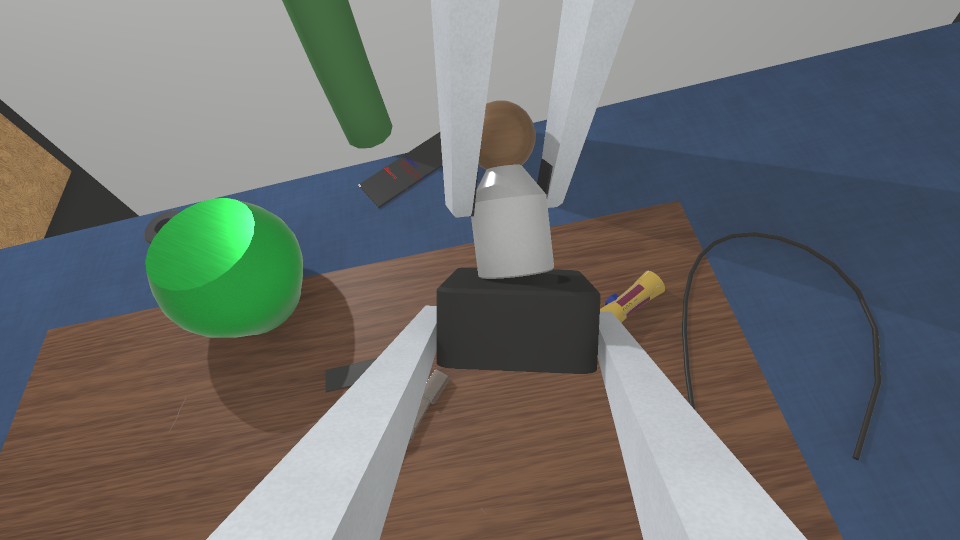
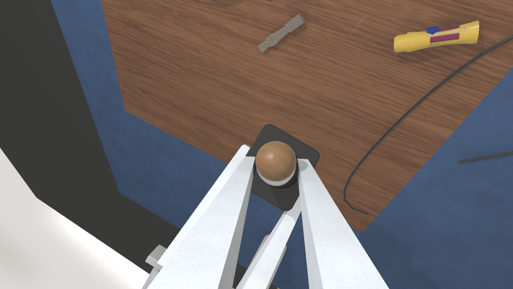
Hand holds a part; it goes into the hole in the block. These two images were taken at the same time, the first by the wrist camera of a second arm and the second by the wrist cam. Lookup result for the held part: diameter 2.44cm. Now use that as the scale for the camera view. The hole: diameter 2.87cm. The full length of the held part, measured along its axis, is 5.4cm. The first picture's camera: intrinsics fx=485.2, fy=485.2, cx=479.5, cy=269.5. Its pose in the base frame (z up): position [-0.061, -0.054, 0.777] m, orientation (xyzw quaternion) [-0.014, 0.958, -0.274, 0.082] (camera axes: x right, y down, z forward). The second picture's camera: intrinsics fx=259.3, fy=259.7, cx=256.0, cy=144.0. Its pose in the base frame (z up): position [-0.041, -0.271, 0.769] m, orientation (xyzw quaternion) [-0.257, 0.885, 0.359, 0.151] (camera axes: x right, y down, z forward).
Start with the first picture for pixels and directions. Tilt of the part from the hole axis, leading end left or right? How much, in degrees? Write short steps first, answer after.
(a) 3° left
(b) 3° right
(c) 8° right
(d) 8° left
Leading end at x=516, y=272
50 mm back along its center line: x=497, y=114
If it were straight, that would be at x=520, y=111
The difference has a component of 22.8 px left
At about 3.24 px/mm, that's 22.8 / 3.24 = 7.0 mm
Its tail end leans asin(7.0 / 50) = 8° that way, so its leading end points right
Final answer: c
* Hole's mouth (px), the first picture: x=526, y=277
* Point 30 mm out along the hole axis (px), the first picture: x=528, y=184
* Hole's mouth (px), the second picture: x=281, y=168
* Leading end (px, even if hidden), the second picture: x=276, y=168
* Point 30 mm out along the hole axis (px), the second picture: x=287, y=168
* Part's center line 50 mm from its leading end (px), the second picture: x=275, y=159
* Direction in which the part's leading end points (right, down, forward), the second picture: [0.08, 0.18, 0.98]
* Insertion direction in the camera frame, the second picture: [-0.03, 0.09, 1.00]
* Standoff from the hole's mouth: 1.8 mm
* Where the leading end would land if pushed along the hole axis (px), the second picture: x=275, y=168
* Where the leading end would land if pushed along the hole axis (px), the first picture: x=516, y=278
